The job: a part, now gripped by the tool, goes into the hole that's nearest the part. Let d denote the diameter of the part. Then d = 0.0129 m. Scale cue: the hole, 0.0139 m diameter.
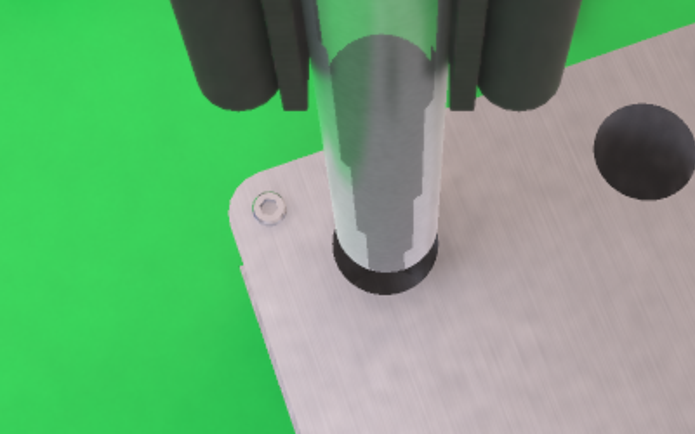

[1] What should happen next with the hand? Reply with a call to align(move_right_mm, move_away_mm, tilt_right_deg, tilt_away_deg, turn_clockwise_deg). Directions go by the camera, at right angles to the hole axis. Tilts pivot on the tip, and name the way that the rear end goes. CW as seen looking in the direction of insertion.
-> align(-0.3, -0.4, 0, 0, 0)
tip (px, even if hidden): (386, 225)
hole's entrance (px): (385, 243)
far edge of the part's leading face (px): (385, 181)
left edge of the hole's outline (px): (332, 245)
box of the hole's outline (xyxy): [332, 193, 438, 295]
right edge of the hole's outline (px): (438, 241)
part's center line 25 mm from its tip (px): (384, 158)
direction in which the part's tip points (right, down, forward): [0.00, 0.37, 0.93]
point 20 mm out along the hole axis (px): (383, 194)
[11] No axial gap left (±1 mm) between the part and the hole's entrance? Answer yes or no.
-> no
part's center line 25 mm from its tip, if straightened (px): (384, 157)
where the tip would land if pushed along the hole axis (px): (387, 240)
